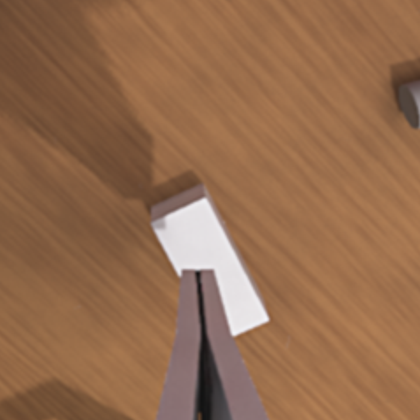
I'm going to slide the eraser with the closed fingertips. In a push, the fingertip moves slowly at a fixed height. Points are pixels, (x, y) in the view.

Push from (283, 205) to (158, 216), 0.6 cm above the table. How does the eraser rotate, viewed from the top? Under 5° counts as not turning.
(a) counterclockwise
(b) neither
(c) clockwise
a
